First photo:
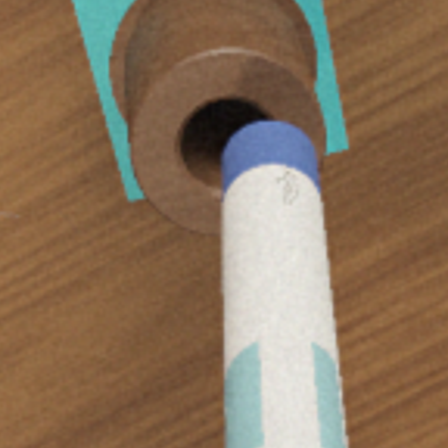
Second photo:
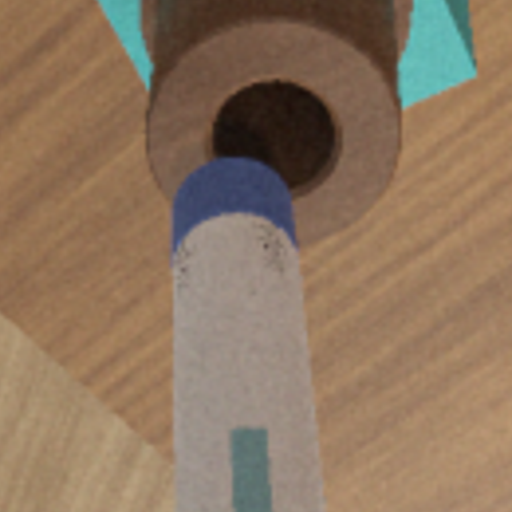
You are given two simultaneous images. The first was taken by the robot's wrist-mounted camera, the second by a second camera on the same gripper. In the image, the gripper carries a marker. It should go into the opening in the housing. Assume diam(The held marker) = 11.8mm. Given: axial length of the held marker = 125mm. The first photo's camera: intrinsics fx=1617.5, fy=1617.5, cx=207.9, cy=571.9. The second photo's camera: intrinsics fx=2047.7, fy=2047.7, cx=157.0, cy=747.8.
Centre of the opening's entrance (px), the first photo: (228, 147)
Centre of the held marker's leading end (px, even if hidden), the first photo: (269, 161)
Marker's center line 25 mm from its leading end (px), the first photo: (275, 265)
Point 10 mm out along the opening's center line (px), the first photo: (234, 180)
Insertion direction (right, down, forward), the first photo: [-0.07, -0.61, 0.79]
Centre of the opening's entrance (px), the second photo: (273, 141)
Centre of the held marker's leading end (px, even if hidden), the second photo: (232, 209)
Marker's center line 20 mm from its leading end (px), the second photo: (238, 312)
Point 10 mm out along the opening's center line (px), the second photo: (272, 194)
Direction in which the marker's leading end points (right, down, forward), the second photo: [0.00, -0.66, 0.75]
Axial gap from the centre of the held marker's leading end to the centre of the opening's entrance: 8 mm
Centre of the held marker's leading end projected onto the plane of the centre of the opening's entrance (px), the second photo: (234, 165)
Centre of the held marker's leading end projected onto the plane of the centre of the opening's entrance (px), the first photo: (262, 134)
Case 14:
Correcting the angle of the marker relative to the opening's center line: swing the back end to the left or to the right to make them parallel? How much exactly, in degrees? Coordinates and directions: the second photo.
3° left
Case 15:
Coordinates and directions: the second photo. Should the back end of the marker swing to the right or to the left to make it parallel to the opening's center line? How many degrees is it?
3° left
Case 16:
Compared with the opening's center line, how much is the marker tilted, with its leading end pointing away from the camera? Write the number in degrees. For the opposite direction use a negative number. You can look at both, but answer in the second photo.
+4
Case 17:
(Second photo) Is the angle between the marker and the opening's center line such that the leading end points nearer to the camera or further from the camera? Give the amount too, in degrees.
4° further
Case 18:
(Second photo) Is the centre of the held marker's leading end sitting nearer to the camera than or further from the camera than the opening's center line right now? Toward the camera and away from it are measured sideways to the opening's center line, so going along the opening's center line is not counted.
Further
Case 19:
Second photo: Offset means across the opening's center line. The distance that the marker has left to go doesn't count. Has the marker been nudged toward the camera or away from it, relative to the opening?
Away from it
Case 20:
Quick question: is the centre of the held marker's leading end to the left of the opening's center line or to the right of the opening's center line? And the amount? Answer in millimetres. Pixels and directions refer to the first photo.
5 mm right
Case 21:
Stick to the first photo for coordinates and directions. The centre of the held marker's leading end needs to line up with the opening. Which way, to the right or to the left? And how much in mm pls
5 mm left
